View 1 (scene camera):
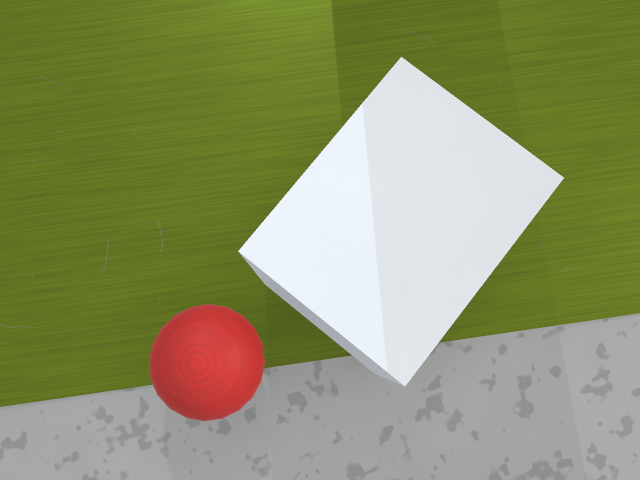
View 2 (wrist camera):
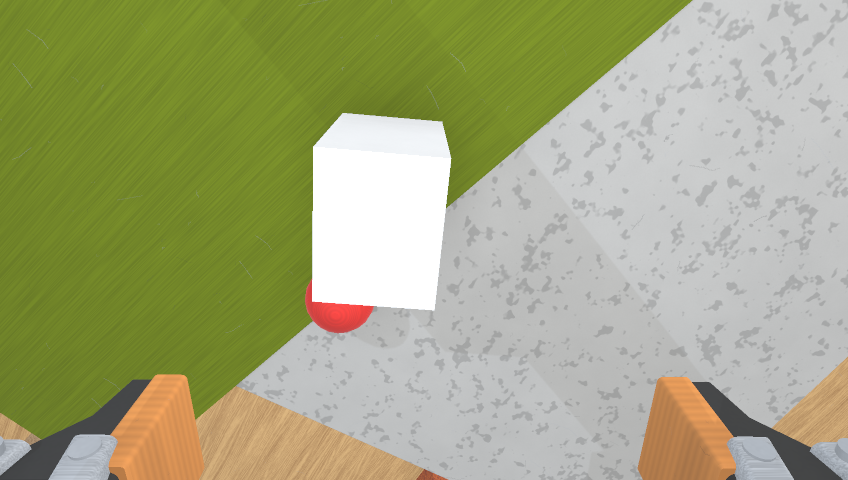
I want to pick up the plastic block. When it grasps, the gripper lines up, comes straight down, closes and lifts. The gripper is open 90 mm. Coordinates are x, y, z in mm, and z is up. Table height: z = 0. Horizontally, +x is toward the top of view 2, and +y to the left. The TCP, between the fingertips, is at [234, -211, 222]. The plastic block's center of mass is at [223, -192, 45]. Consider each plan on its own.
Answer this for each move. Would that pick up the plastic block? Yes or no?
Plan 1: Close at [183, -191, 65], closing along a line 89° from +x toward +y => Yes
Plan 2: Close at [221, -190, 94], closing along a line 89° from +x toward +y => No
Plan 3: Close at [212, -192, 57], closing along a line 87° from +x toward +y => Yes
